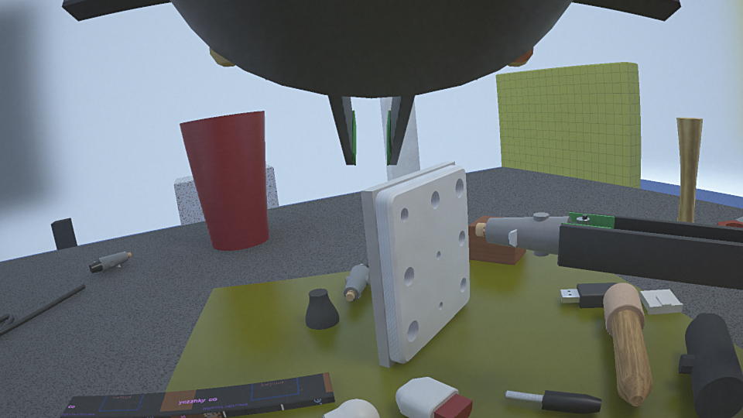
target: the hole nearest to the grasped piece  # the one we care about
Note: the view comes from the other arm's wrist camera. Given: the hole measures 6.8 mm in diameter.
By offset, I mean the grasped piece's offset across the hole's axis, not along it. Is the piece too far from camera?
Yes
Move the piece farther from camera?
No
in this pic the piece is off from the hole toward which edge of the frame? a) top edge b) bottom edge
b
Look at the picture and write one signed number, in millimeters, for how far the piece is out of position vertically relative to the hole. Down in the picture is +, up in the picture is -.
+3.7 mm
